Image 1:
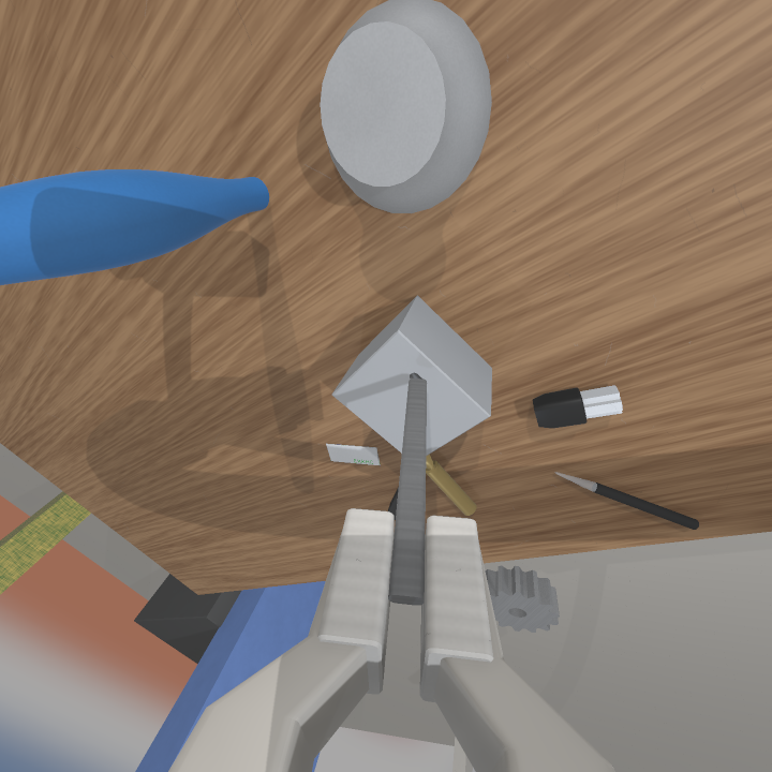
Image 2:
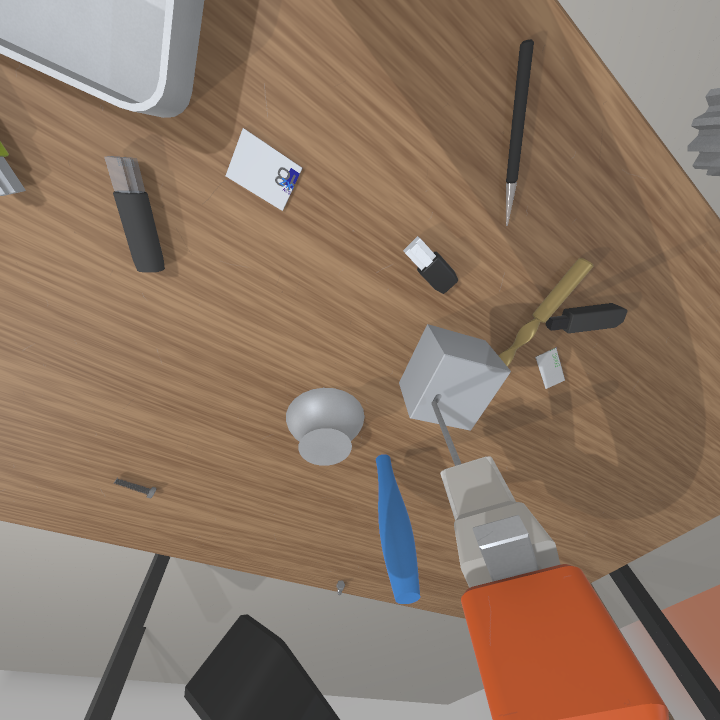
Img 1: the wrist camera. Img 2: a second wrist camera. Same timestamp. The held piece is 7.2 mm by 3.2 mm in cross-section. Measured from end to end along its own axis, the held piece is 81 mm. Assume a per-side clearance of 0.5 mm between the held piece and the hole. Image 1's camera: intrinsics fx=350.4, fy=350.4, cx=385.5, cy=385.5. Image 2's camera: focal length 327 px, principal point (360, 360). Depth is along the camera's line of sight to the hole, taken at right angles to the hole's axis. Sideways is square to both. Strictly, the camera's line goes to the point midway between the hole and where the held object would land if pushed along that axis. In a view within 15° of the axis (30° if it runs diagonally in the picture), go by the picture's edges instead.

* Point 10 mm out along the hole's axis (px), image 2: (441, 409)

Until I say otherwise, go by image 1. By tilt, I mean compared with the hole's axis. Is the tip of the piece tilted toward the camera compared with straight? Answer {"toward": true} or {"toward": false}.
{"toward": false}

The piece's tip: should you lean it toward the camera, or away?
toward
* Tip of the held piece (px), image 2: (434, 405)
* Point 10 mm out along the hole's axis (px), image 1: (413, 394)
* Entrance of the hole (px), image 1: (417, 380)
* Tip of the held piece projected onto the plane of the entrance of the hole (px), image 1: (420, 374)
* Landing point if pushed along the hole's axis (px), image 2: (432, 399)
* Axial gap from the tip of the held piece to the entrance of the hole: 5.9 mm
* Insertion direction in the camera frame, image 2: [-0.08, -0.54, 0.84]

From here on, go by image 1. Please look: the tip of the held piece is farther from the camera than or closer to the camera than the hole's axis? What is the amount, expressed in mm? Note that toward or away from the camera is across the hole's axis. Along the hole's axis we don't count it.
3.2 mm closer

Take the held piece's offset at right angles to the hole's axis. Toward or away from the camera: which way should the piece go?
Away from the camera
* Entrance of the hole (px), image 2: (437, 398)
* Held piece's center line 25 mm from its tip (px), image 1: (415, 422)

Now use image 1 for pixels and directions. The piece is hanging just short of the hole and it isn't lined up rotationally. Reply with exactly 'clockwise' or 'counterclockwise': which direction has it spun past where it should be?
counterclockwise

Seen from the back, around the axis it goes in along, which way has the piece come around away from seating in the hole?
Counterclockwise
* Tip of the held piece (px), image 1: (417, 382)

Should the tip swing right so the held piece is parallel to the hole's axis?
Yes

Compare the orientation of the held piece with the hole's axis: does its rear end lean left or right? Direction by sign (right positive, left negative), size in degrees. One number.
8

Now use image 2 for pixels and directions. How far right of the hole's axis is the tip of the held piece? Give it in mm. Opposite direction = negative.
-3.0

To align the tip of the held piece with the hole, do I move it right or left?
Right
